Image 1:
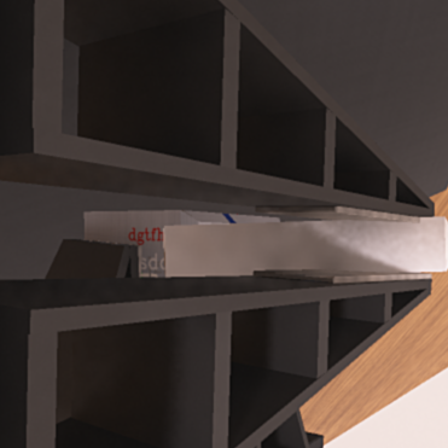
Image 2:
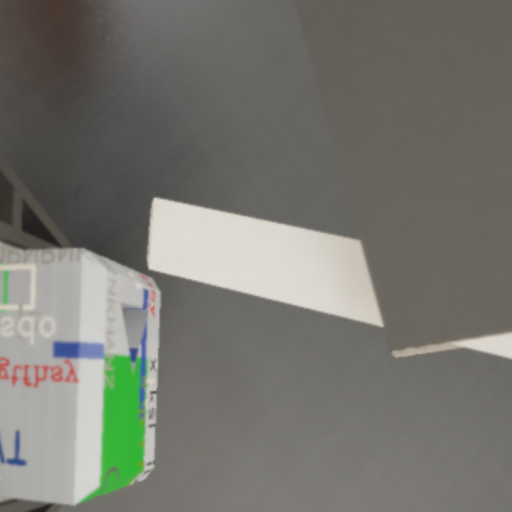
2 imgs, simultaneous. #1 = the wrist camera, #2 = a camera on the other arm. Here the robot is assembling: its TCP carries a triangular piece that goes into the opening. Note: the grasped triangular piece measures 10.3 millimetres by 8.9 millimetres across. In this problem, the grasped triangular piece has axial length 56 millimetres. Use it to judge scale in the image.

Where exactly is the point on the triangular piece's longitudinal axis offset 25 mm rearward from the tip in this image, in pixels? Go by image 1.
(294, 249)
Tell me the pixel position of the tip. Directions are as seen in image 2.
(155, 227)
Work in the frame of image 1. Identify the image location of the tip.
(171, 252)
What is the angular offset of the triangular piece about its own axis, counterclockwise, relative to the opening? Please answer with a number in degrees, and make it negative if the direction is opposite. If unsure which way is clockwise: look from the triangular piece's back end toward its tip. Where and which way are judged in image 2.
-1
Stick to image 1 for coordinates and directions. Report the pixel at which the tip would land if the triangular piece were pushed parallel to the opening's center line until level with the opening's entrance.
(166, 252)
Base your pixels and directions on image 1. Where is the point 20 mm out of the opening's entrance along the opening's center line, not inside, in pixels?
(298, 268)
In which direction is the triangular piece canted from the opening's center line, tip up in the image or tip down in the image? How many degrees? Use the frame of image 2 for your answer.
14 degrees up
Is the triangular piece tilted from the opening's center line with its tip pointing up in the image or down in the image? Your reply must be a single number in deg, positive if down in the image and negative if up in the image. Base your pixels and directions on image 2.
-14
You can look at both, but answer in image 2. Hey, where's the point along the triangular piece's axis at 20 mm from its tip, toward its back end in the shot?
(291, 257)
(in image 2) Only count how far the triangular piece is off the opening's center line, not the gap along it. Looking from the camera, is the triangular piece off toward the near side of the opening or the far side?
Far side
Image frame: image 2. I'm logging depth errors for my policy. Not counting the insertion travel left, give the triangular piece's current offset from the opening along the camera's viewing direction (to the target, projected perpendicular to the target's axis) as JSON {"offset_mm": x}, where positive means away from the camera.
{"offset_mm": 5.7}
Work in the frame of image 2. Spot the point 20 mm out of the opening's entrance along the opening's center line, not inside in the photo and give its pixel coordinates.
(277, 330)
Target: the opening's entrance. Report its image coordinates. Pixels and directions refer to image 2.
(135, 328)
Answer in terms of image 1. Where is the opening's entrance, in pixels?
(222, 266)
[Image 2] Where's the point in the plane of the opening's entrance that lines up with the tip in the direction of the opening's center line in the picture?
(147, 227)
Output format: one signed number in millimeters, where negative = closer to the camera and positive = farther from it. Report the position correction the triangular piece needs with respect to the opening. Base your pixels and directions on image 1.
15.0
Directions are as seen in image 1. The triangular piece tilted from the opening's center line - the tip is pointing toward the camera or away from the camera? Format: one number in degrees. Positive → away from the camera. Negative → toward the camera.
-14
